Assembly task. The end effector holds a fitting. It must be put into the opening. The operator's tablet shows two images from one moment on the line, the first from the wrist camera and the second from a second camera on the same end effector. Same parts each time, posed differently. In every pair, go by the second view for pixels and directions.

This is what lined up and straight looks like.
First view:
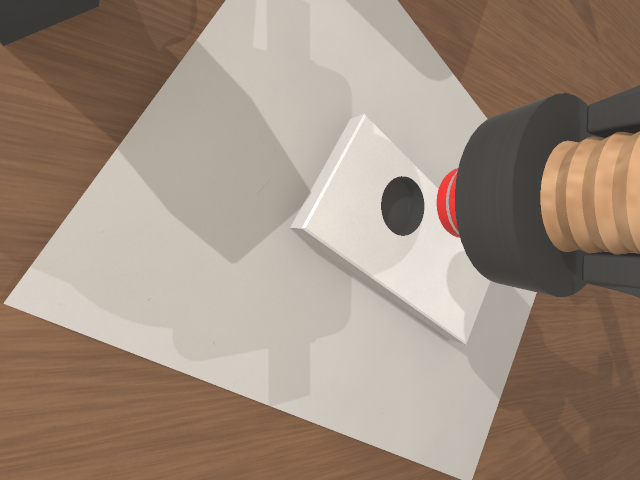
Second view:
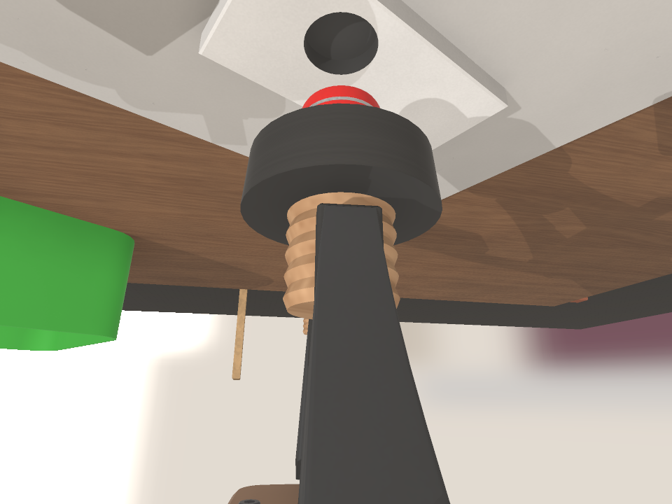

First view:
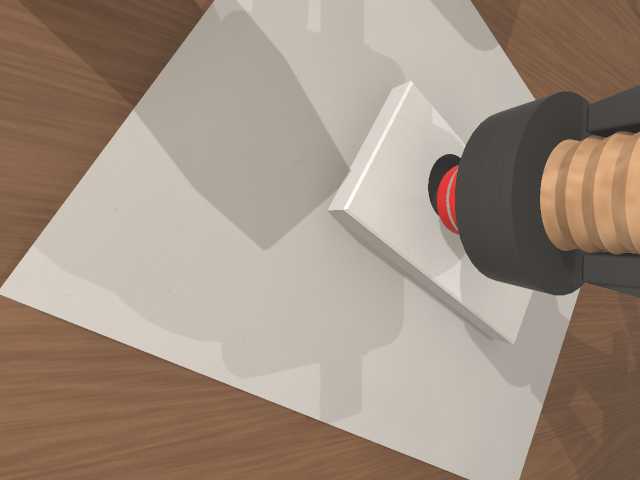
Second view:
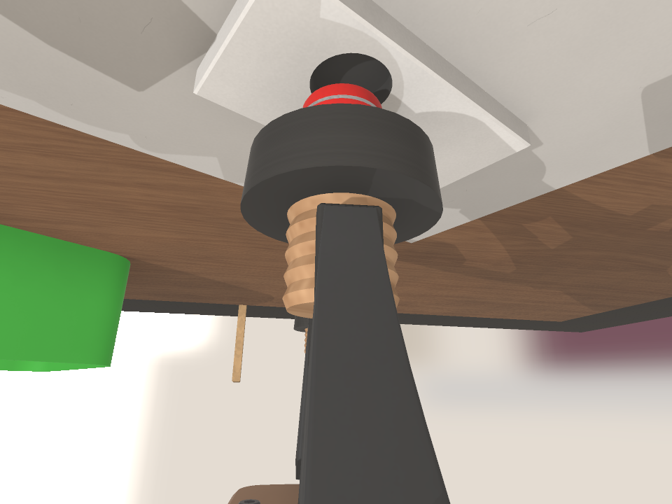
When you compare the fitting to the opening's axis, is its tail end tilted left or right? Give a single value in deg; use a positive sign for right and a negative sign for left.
0
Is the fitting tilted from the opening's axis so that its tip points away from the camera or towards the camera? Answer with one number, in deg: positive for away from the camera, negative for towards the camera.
-1
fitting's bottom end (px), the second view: (342, 111)

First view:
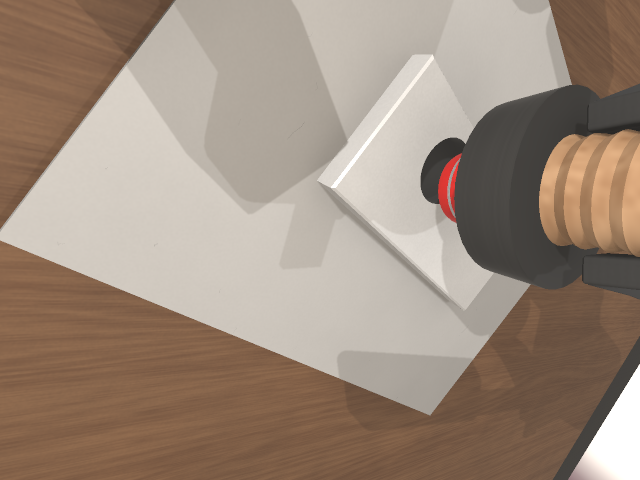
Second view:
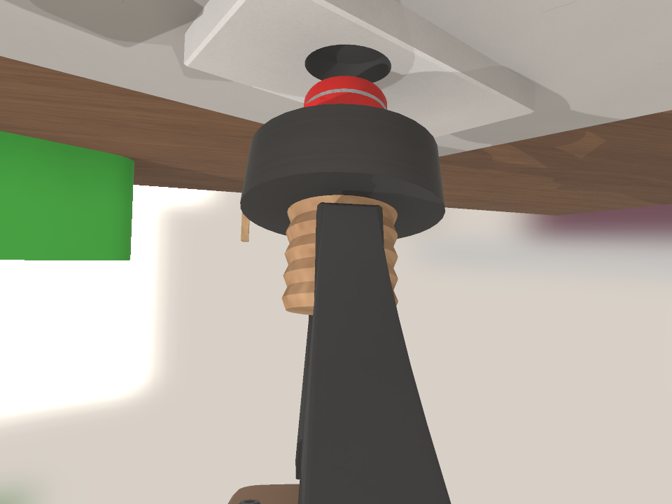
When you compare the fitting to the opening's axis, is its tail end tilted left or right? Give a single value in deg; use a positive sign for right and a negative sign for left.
1
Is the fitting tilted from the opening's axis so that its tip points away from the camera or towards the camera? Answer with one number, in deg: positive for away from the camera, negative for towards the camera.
14
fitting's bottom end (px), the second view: (345, 102)

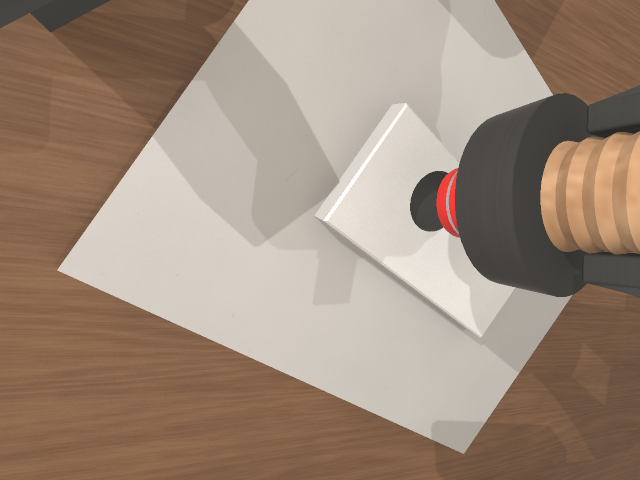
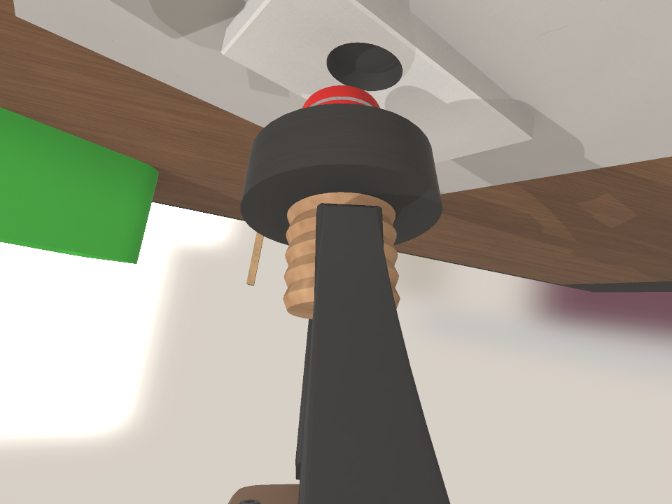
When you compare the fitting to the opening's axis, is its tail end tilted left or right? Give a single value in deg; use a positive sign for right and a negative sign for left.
9
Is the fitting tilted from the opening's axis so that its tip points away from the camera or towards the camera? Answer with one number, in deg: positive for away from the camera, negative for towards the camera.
12
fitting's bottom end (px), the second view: (341, 113)

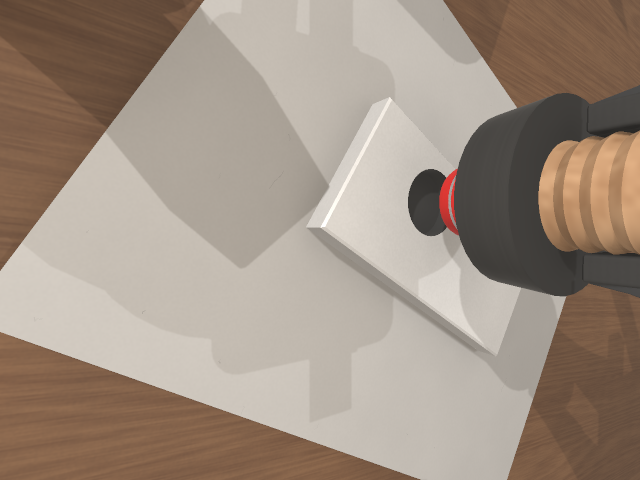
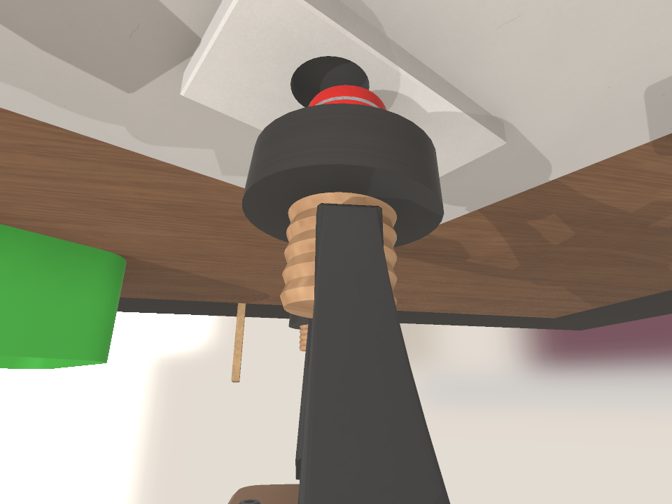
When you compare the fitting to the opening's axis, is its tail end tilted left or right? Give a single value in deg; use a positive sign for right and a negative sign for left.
-3
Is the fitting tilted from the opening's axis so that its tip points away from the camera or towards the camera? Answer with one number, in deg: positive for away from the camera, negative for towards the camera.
0
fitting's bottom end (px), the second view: (347, 113)
